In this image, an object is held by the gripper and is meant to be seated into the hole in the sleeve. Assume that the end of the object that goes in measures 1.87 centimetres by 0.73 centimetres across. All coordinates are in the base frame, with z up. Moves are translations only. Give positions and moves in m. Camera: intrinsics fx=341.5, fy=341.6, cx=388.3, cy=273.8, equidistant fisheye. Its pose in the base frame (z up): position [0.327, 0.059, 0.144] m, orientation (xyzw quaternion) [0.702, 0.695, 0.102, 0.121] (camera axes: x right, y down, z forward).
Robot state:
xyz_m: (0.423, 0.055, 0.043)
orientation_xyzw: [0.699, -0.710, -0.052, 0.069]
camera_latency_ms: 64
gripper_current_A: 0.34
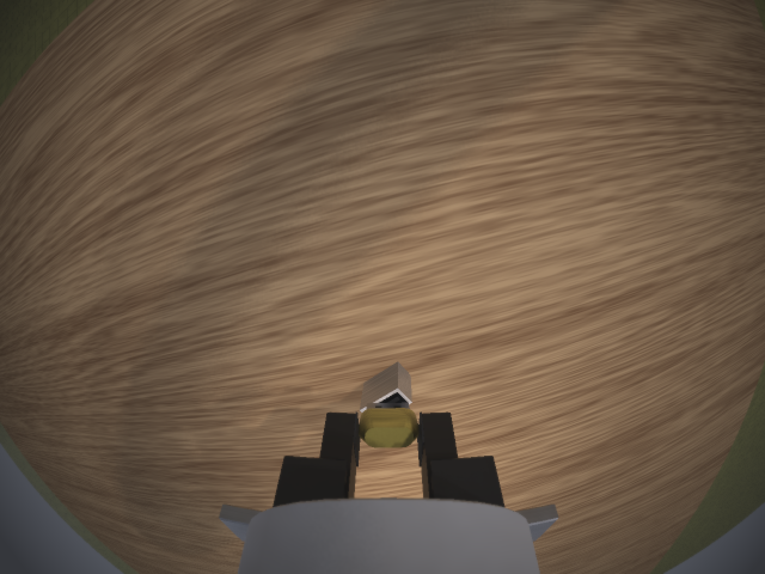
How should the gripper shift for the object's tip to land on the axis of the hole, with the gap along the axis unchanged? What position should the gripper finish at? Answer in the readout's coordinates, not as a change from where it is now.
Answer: (0.423, 0.054, 0.043)
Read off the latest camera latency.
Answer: 64 ms
